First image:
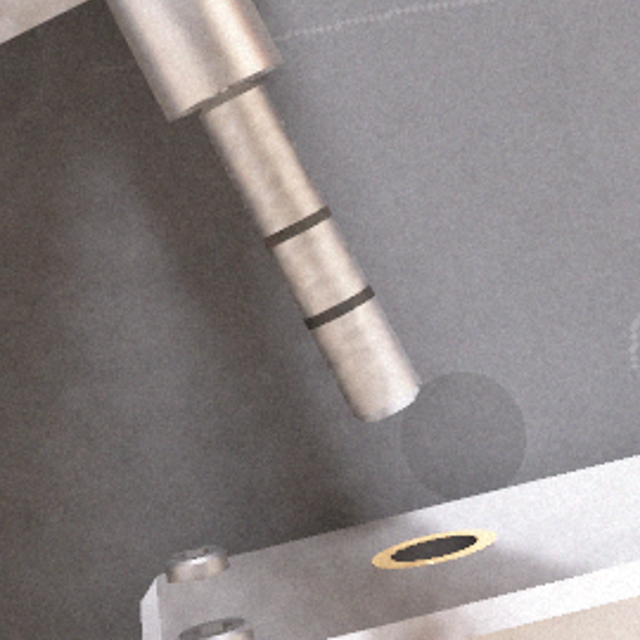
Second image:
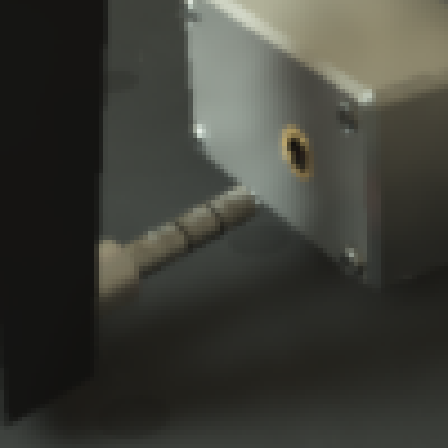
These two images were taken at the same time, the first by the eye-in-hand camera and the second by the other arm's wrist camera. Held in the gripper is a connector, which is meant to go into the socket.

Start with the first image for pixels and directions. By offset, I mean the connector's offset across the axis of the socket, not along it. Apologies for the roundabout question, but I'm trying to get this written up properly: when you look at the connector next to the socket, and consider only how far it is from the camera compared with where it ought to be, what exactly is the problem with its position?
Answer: It's too far from the camera
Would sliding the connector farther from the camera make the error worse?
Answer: Yes
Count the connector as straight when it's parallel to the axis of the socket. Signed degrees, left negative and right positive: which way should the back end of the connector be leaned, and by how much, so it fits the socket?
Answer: +14°
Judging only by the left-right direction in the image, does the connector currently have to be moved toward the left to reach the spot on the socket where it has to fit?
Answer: No
